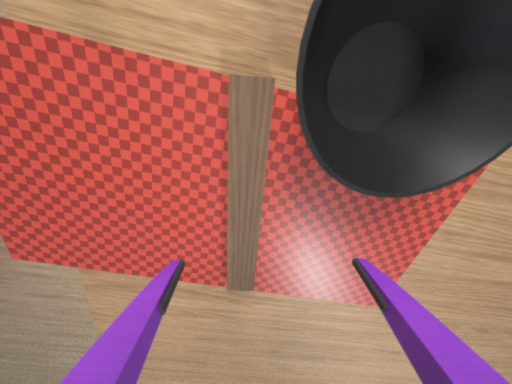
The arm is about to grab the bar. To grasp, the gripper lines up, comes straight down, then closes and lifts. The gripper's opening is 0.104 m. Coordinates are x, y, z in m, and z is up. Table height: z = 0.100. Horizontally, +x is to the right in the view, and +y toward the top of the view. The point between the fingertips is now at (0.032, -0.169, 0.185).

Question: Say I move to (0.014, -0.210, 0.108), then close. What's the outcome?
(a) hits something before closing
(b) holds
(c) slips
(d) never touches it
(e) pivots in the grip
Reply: b
